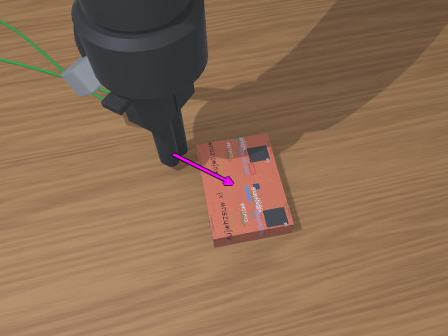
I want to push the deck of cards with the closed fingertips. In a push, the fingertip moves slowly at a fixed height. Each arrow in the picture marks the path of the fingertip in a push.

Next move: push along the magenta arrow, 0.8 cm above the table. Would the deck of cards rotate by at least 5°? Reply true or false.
true
